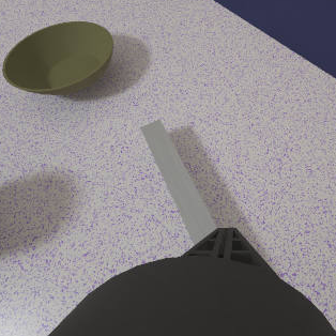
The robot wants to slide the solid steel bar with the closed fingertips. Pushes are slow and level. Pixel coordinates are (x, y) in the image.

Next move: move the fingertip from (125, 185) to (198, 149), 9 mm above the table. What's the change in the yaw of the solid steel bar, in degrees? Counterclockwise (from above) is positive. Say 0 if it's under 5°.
-28
